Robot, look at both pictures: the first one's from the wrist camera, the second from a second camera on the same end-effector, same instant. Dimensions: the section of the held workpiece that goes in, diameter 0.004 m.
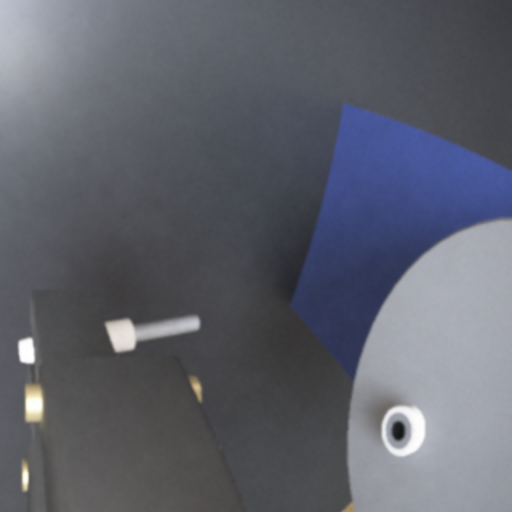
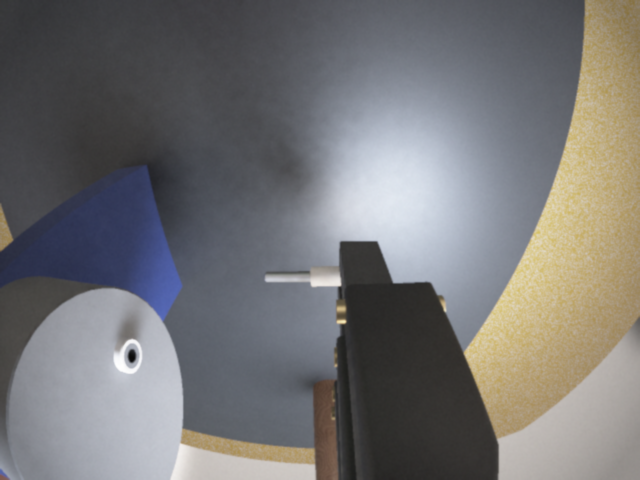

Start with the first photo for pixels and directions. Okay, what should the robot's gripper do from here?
Tilt the held workpiece's tail end 7 deg up in the image, pivoting on its tip. Shift the held workpiece 31.3 mm down in the image and 29.4 mm toward the camera. Then slide it straight in.
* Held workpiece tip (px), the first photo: (197, 321)
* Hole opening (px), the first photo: (398, 430)
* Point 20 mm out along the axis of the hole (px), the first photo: (340, 448)
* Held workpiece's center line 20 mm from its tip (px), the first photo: (121, 335)
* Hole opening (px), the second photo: (132, 356)
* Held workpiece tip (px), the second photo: (265, 276)
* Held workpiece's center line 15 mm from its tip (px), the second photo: (304, 276)
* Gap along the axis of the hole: 37.1 mm
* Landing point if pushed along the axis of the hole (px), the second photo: (180, 274)
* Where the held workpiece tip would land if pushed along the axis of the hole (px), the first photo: (310, 316)
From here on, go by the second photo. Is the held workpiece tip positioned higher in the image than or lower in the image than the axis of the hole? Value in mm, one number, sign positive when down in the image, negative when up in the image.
-31.5
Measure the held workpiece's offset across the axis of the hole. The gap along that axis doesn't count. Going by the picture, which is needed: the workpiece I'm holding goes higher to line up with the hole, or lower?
lower
